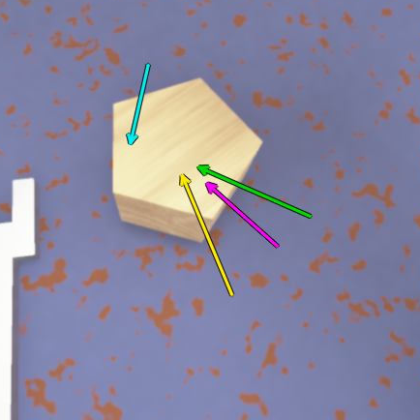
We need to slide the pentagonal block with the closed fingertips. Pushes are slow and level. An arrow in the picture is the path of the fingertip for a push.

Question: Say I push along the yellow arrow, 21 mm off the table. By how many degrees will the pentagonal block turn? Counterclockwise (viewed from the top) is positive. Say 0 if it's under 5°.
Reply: 0
